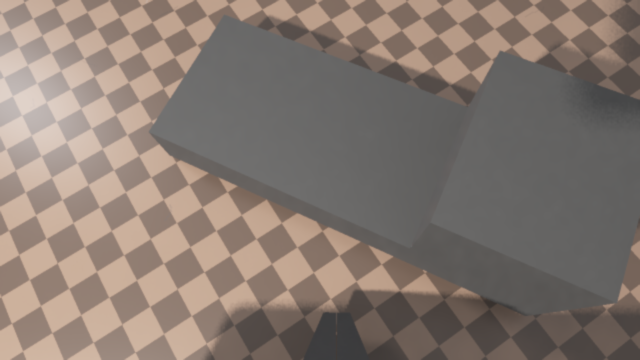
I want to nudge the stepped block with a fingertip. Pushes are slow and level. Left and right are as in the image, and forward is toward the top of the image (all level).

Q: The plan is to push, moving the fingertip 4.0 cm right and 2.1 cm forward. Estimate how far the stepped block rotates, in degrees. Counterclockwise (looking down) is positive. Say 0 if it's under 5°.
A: 14

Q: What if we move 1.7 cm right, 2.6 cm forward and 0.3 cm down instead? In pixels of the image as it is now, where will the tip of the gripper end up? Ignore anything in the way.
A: (392, 226)
